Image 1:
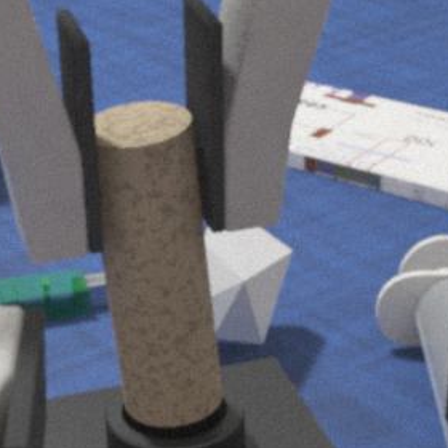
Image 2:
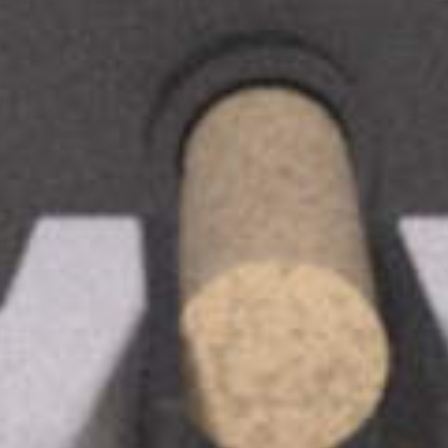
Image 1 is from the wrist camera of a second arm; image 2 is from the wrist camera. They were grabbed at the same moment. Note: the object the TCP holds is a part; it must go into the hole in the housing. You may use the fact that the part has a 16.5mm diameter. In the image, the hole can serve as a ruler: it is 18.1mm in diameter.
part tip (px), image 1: (173, 397)
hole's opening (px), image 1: (174, 409)
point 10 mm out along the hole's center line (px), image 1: (171, 358)
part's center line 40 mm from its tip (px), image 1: (144, 184)
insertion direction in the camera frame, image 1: [0.07, 0.85, 0.52]
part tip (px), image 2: (266, 168)
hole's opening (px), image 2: (264, 161)
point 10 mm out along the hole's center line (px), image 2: (273, 191)
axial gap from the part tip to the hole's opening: 2.3 mm
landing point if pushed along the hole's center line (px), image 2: (264, 161)
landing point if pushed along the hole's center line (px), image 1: (174, 409)
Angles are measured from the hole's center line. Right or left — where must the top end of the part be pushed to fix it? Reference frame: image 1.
It must be pushed to the right.
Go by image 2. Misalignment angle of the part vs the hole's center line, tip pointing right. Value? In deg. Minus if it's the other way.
+4
